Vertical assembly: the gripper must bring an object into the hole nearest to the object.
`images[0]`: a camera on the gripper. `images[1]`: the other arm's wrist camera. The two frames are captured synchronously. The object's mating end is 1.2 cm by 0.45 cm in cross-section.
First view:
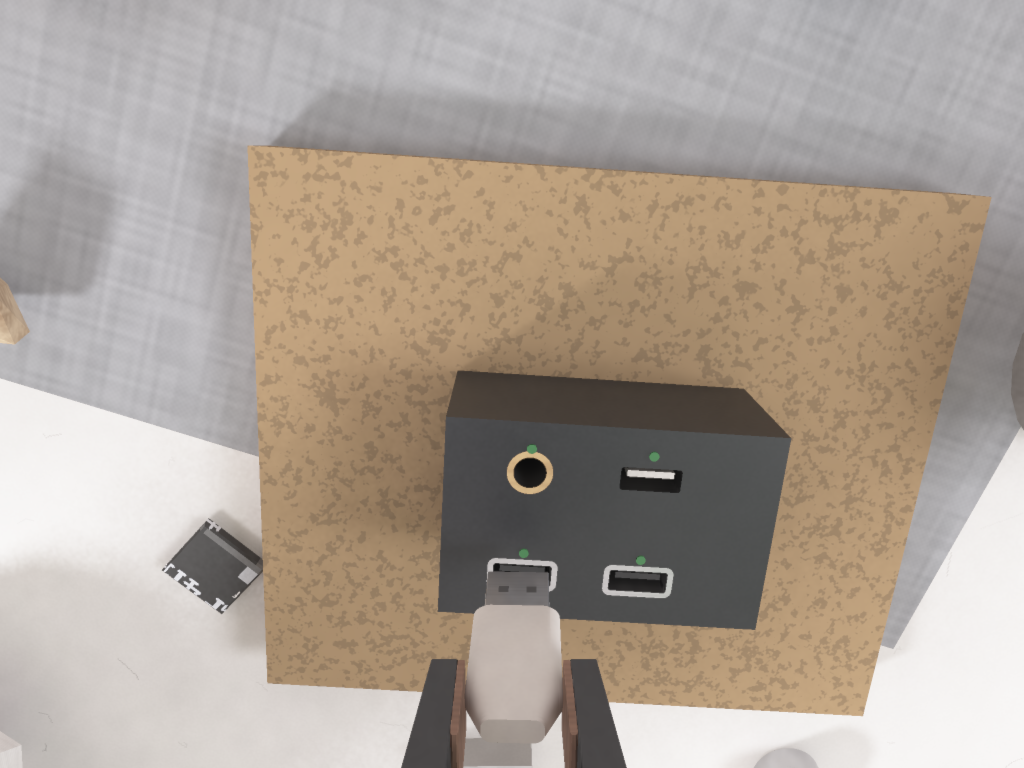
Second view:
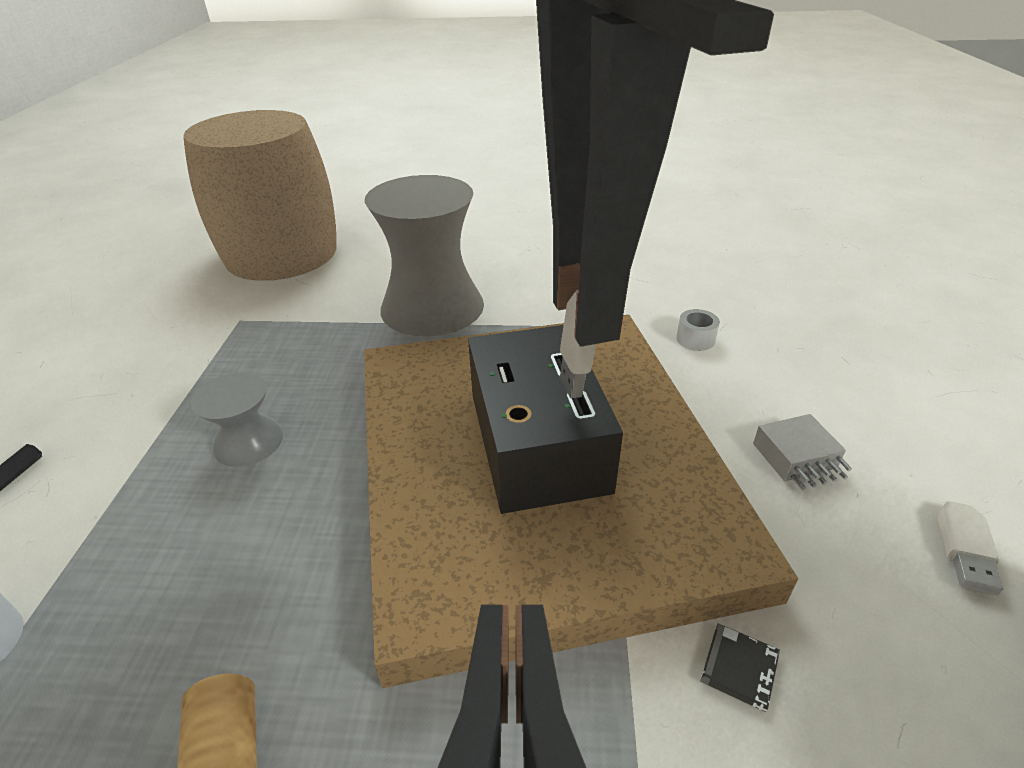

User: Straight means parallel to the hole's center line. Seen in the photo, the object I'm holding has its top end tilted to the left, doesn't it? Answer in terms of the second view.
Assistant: No

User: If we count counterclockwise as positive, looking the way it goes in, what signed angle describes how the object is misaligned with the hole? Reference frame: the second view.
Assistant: 4°

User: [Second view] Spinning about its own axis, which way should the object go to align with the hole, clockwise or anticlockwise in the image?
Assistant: It should go clockwise.

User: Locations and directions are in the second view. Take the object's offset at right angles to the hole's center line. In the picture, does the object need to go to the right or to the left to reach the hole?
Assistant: It needs to go to the right.

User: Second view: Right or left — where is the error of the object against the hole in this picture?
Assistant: Left

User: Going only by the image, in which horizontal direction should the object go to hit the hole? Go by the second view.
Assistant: Rightward

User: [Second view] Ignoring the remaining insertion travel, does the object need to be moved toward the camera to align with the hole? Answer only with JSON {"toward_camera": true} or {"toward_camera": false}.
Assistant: {"toward_camera": false}
